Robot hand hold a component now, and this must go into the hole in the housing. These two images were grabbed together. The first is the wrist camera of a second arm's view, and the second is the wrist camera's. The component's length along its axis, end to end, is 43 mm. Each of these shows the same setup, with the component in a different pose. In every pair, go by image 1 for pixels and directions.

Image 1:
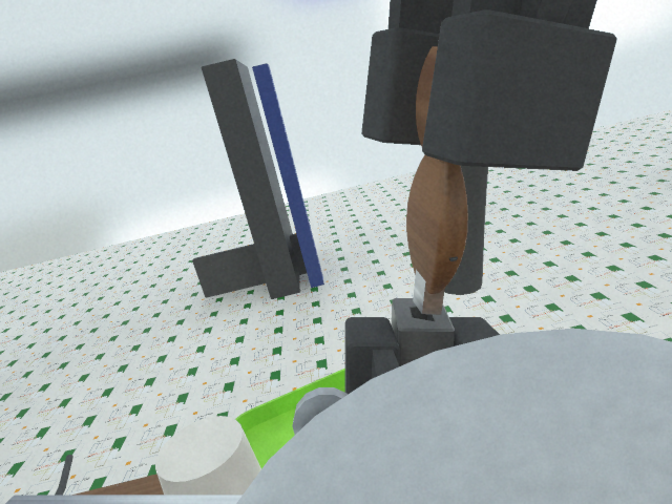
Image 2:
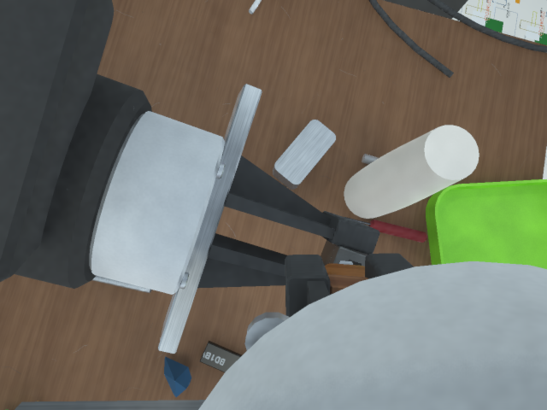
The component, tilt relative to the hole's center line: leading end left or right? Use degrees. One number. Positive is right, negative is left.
-2
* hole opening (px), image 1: (421, 312)
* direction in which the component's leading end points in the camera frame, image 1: [0.00, 0.86, 0.52]
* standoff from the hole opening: 0.28 cm

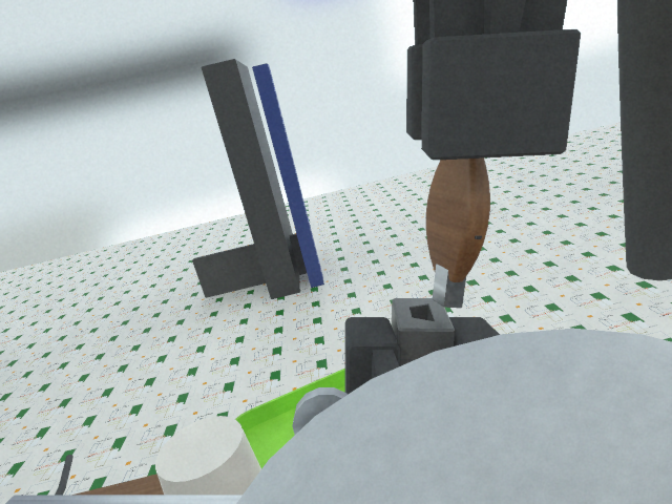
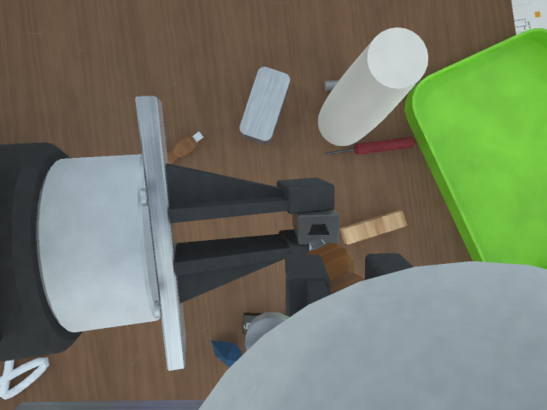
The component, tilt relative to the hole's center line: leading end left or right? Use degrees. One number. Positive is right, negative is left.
-2
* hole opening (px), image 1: (421, 312)
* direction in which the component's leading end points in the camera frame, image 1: [-0.05, 0.96, 0.27]
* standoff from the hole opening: 0.26 cm

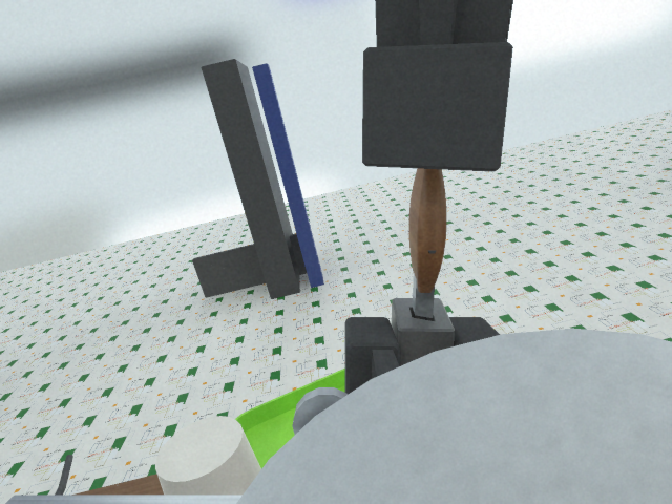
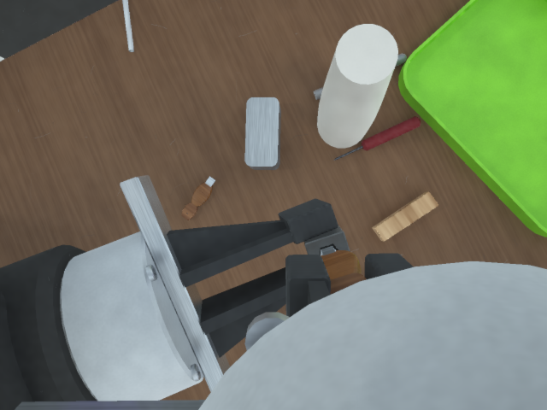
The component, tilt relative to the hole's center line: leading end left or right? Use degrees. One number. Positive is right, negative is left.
0
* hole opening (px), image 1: (421, 312)
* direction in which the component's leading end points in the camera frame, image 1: [0.01, 0.95, 0.32]
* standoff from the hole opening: 0.04 cm

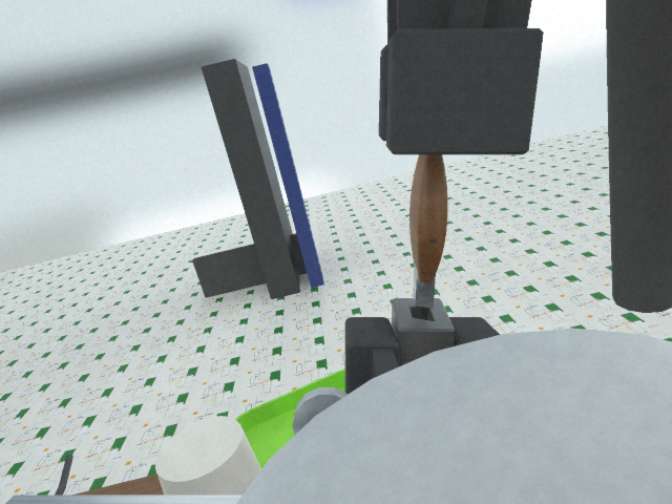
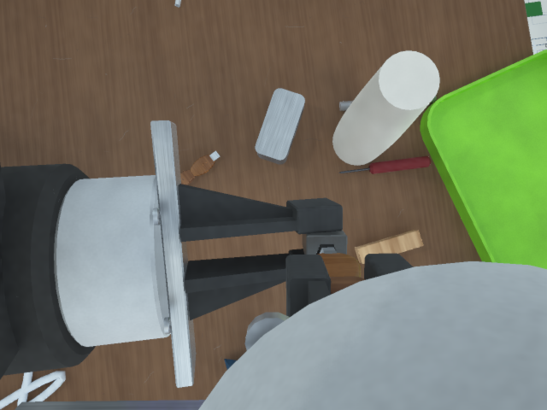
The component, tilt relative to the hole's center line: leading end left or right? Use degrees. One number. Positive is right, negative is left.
0
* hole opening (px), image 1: (421, 312)
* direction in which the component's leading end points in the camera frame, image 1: [0.00, 0.95, 0.32]
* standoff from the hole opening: 0.23 cm
